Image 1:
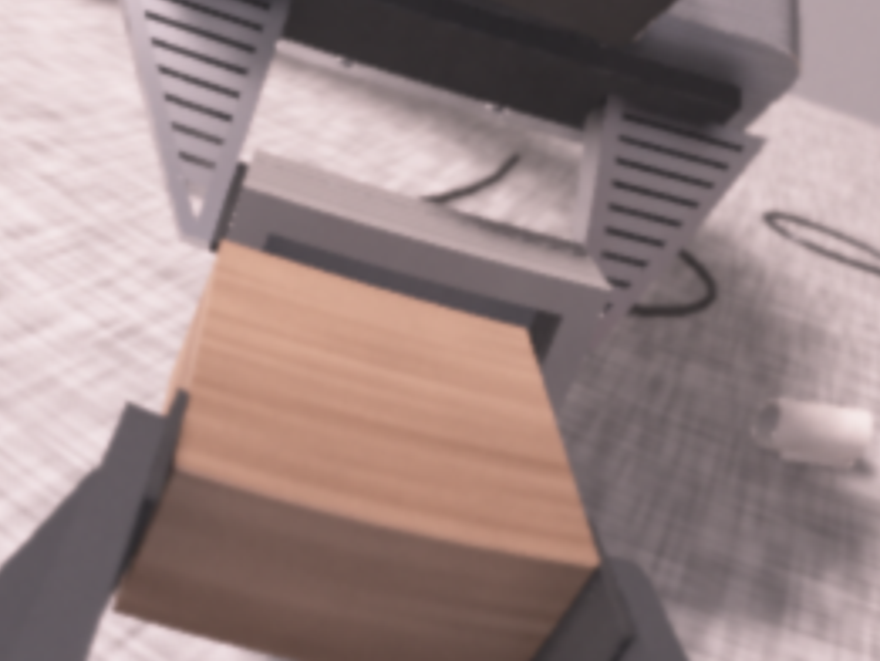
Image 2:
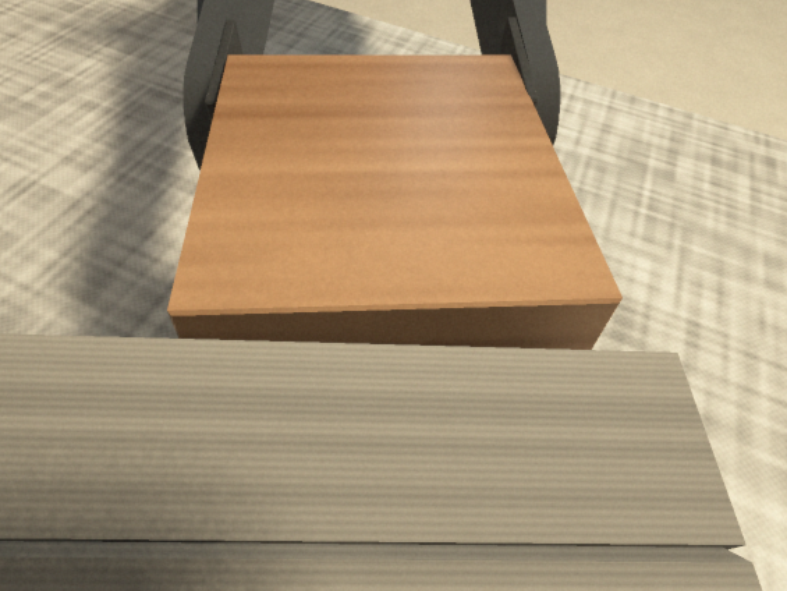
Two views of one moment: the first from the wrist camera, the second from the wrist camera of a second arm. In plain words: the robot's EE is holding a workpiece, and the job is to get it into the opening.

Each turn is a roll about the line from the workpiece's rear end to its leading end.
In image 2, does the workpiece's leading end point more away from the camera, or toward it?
Toward

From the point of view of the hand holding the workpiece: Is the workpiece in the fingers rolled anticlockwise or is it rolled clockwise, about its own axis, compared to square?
Anticlockwise

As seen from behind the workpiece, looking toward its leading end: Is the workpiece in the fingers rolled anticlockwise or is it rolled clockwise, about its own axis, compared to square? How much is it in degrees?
Anticlockwise, 2.3 degrees

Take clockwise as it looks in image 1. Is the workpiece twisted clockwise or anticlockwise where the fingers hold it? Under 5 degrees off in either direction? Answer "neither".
neither
